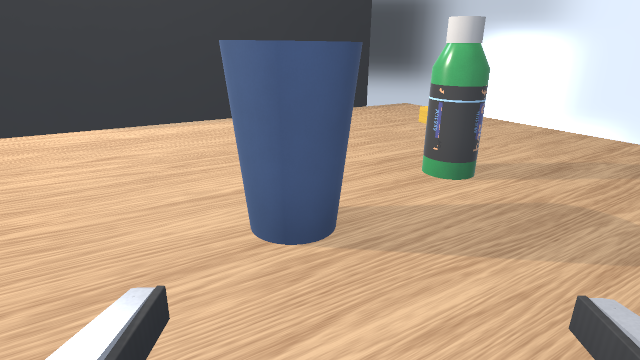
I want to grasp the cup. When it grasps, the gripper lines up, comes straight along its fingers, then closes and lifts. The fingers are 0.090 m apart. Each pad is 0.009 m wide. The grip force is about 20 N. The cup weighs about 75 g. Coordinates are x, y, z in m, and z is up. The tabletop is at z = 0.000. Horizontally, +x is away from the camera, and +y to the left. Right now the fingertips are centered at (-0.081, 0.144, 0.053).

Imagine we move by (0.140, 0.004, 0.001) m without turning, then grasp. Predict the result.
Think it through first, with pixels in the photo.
Open fingertips: (252, 145) and (412, 148)
Their height above the table: 0.054 m
Way in: a finger hits the cup at (246, 143).
Answer: A finger hits the cup on the way in.
